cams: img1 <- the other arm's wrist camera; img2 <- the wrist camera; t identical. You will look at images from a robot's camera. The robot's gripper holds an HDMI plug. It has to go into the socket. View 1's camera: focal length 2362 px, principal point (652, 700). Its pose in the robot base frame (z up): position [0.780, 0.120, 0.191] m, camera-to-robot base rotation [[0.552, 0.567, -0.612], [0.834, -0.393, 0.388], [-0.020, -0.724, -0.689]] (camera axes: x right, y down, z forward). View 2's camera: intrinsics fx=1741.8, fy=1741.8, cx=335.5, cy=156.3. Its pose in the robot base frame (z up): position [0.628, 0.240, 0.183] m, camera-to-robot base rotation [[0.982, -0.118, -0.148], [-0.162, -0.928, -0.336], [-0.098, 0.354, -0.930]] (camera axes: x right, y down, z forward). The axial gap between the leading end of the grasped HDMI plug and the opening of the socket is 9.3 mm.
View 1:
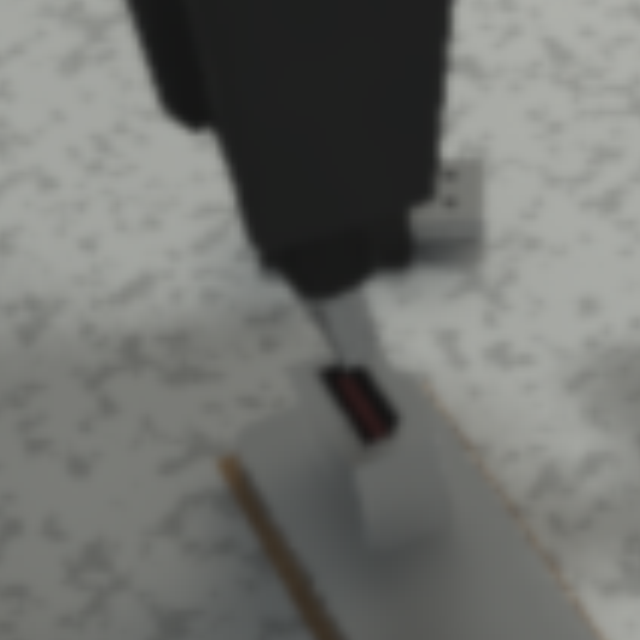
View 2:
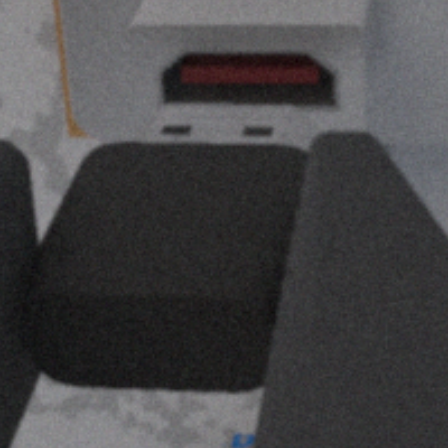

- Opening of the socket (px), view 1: (361, 400)
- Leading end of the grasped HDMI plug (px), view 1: (342, 326)
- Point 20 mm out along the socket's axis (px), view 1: (319, 234)
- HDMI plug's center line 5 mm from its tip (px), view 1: (327, 284)
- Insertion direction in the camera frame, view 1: [0.11, 0.69, 0.71]
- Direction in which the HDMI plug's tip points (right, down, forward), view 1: [0.20, 0.69, 0.70]
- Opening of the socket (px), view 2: (247, 79)
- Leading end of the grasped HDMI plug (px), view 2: (230, 128)
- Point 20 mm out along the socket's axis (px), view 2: (208, 192)
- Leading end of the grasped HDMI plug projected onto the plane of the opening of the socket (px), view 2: (247, 79)
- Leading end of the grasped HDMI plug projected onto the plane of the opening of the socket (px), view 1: (360, 400)
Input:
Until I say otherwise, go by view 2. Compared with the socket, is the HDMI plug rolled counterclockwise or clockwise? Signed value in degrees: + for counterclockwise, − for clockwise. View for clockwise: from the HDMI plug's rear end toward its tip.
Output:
1.0
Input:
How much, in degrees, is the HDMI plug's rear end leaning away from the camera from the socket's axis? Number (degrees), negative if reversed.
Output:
5.1
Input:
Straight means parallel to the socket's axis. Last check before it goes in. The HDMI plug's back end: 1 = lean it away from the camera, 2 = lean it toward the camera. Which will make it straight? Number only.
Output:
2
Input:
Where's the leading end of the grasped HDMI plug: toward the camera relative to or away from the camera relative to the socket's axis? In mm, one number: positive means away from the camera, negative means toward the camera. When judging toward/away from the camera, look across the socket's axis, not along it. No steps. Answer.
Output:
0.0
